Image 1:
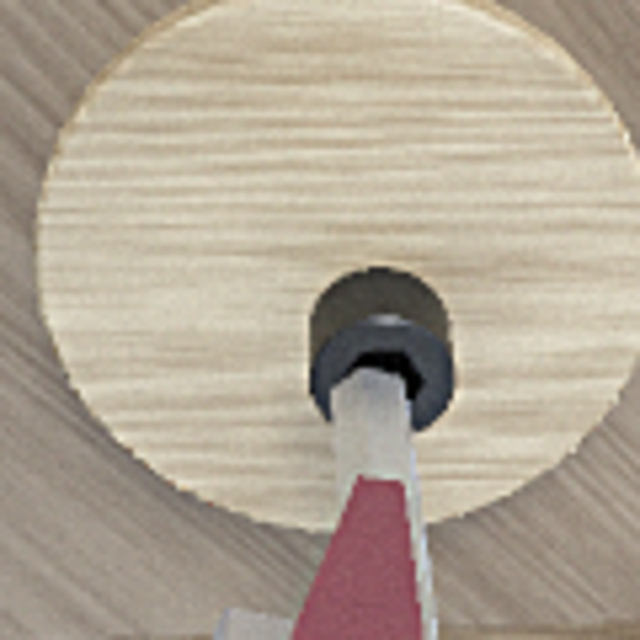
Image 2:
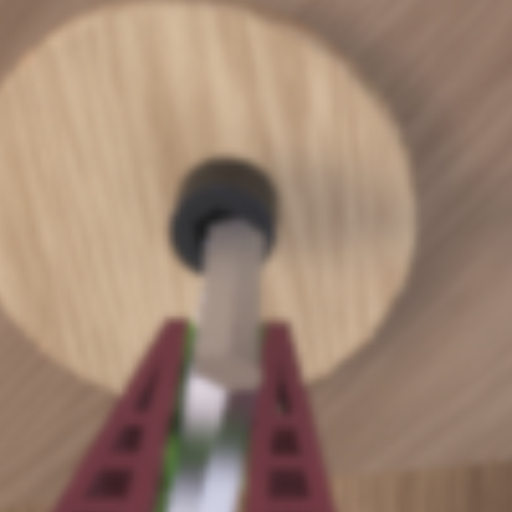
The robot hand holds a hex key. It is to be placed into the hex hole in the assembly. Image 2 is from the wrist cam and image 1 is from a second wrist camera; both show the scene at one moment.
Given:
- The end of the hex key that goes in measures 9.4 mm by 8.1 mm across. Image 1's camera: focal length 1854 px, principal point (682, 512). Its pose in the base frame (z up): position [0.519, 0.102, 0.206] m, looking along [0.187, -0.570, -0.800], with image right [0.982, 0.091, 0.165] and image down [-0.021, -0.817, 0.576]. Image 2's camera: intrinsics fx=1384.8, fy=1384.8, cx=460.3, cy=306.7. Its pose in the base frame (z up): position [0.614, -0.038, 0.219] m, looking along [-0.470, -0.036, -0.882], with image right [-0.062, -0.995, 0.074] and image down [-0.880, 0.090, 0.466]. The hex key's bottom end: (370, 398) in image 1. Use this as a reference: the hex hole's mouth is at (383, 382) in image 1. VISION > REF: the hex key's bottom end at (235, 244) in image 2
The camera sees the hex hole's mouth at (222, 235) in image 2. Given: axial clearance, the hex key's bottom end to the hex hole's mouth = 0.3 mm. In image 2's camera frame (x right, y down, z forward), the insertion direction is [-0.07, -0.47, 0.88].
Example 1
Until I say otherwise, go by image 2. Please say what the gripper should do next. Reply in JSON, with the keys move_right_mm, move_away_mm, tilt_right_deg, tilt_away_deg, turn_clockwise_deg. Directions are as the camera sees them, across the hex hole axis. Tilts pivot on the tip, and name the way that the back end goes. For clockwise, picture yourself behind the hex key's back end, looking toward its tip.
{"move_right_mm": -2.2, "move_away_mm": -0.9, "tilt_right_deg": -2, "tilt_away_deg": 2, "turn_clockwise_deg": -18}
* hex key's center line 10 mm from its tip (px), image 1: (375, 448)
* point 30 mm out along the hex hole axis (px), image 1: (393, 537)
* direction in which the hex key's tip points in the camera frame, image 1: [-0.19, -0.60, 0.77]
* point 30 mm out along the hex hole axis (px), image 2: (204, 329)
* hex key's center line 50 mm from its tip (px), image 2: (219, 408)
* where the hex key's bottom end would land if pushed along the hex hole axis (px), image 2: (235, 243)
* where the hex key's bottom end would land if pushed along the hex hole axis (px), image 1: (369, 396)
